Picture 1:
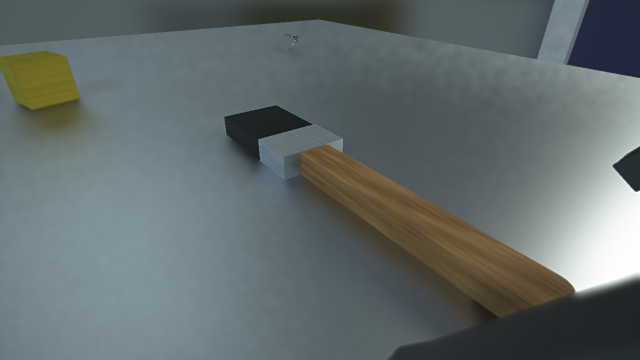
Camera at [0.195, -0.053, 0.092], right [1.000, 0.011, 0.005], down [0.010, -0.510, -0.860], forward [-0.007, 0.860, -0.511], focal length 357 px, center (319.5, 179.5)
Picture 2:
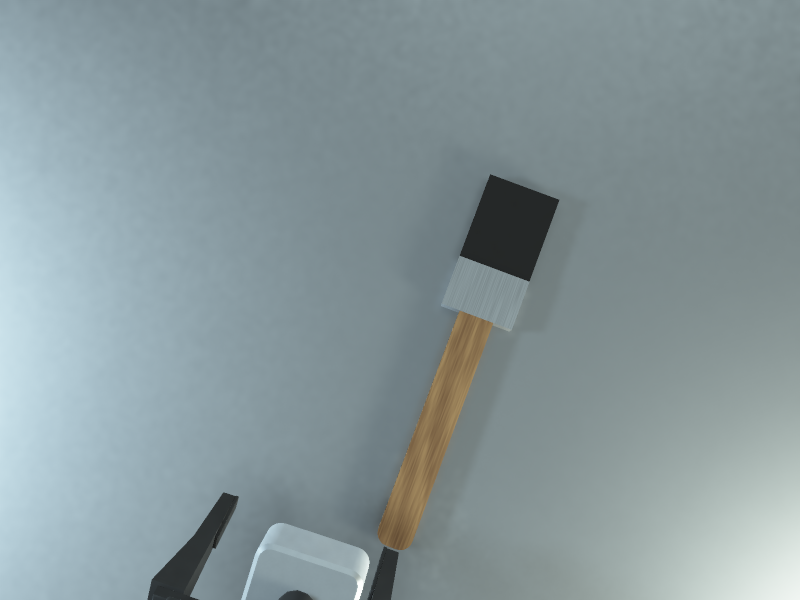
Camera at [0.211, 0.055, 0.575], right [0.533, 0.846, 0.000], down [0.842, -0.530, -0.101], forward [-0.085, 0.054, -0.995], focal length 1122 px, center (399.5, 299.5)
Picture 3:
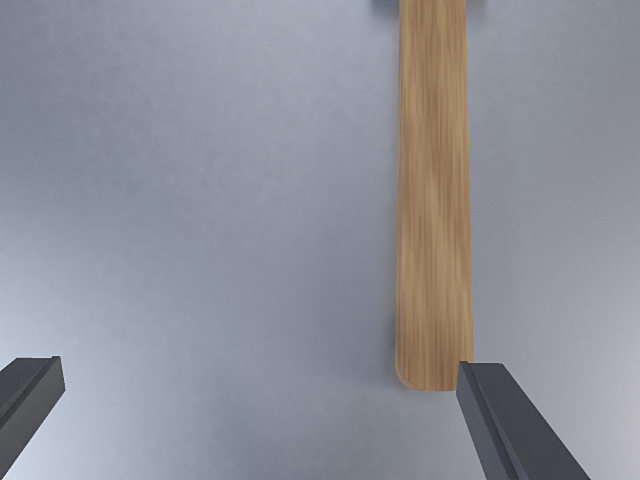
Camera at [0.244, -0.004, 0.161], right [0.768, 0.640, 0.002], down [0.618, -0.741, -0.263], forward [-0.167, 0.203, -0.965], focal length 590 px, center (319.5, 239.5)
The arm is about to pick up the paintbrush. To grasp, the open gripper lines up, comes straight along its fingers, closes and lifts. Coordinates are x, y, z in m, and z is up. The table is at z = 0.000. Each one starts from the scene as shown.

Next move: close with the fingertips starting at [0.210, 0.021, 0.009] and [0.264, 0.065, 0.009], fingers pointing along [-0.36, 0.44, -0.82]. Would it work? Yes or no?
Yes

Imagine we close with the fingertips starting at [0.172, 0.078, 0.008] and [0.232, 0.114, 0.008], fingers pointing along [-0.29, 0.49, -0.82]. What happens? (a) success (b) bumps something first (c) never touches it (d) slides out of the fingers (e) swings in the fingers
a

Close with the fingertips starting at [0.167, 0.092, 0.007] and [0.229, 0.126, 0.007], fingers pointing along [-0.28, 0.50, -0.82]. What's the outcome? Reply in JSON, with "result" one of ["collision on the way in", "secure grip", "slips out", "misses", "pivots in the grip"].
{"result": "secure grip"}

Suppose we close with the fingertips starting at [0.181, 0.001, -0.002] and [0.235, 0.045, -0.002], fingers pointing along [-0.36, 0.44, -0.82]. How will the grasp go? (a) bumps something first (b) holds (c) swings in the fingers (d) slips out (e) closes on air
a

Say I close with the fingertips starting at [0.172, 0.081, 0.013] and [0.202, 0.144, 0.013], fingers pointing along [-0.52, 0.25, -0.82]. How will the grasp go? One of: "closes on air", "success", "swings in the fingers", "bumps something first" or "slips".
slips

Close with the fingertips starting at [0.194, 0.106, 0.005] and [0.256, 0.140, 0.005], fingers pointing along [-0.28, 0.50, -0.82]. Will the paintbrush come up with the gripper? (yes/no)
no

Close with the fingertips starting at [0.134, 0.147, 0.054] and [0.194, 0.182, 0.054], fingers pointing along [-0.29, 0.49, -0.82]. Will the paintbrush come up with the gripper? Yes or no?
No

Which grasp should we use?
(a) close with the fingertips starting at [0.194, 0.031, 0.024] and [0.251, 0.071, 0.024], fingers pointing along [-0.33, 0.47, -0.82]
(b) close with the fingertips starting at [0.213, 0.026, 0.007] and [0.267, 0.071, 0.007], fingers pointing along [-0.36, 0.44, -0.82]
(b)

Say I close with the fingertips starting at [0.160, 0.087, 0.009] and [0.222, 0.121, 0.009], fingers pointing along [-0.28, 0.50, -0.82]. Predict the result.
It's held firmly, and lifts cleanly.

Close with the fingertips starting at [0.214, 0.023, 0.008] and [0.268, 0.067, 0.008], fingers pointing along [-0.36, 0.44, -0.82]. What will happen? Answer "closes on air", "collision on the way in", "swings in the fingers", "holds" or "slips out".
holds
